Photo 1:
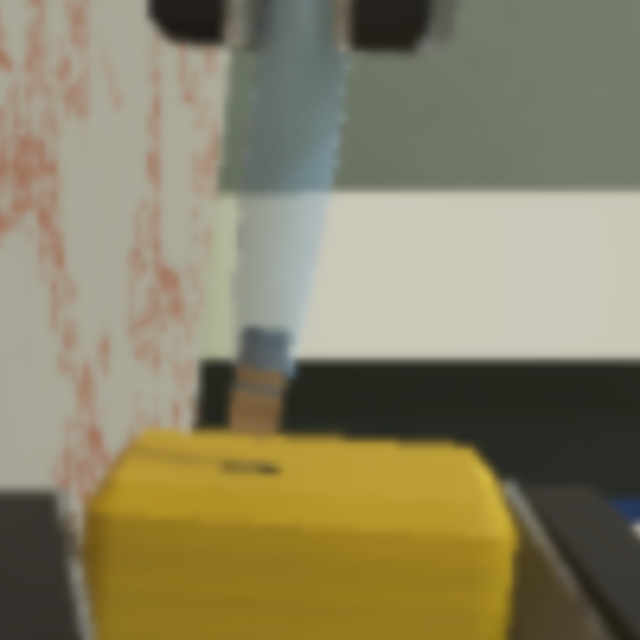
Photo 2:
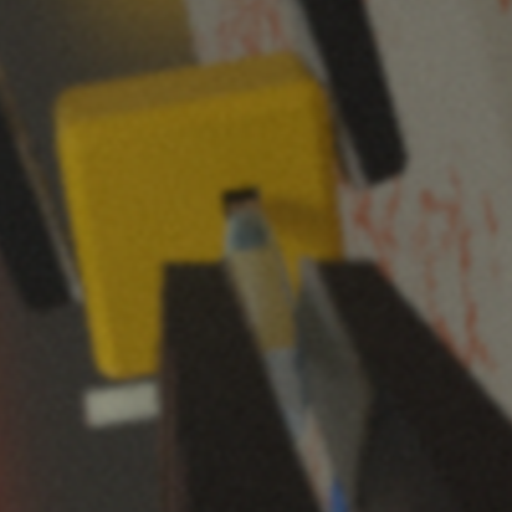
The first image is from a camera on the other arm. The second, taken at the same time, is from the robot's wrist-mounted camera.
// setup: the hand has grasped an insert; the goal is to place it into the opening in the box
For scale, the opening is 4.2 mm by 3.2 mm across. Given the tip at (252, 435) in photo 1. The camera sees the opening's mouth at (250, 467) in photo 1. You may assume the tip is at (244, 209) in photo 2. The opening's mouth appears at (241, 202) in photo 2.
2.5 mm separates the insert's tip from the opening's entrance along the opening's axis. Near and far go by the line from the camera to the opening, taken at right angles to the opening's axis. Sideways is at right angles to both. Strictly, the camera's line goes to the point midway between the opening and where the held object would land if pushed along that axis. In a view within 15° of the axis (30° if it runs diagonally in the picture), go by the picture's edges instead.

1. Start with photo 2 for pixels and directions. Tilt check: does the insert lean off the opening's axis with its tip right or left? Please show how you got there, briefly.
Tip at (244, 209)
30 mm back along its center line: (264, 327)
If it were straight, that would be at (286, 312)
The difference has a component of 26.0 px left
At about 10.04 px/mm, that's 26.0 / 10.04 = 2.6 mm
Its tail end leans asin(2.6 / 30) = 5° that way, so its tip points right
=> Right
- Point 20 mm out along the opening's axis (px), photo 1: (264, 205)
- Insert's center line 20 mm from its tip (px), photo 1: (287, 174)
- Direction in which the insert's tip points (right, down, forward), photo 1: [-0.13, 0.99, 0.05]
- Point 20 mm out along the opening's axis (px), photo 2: (267, 266)
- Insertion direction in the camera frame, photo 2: [-0.01, -0.27, 0.96]
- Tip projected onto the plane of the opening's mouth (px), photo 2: (241, 202)
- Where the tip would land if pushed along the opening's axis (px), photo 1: (250, 467)

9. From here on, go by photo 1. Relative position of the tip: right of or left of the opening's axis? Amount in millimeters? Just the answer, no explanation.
0.0 mm
